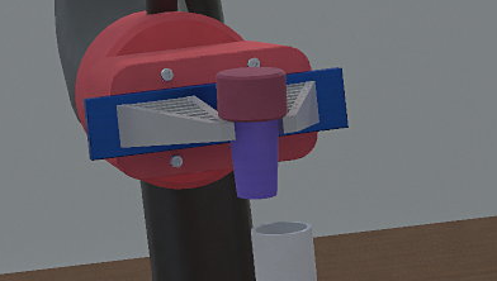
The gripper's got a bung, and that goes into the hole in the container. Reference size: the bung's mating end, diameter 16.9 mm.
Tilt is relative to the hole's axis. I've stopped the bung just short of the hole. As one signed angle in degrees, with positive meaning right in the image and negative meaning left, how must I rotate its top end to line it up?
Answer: -2.7°

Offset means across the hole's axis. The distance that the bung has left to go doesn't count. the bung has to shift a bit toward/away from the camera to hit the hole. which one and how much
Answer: away, 4.5 mm

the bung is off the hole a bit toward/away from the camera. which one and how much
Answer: toward, 4.5 mm

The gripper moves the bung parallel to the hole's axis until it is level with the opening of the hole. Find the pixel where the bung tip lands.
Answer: (261, 232)

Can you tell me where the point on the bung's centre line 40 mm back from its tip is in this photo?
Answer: (250, 79)

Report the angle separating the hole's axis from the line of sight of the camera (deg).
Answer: 77.2°

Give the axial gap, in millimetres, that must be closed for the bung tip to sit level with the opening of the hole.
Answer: 13.3 mm

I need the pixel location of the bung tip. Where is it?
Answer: (257, 194)

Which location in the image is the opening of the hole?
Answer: (281, 228)

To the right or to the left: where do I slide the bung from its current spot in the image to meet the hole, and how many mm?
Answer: To the right, 7.0 mm

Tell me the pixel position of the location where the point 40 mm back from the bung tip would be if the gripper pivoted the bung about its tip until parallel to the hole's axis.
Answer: (245, 79)
